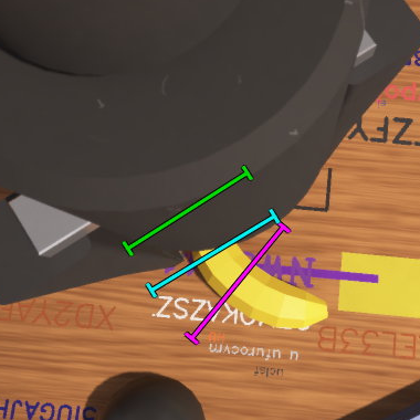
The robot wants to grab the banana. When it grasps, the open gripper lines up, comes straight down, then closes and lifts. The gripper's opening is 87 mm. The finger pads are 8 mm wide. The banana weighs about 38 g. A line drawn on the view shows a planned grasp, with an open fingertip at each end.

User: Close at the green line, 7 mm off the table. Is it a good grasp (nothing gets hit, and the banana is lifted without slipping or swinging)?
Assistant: No
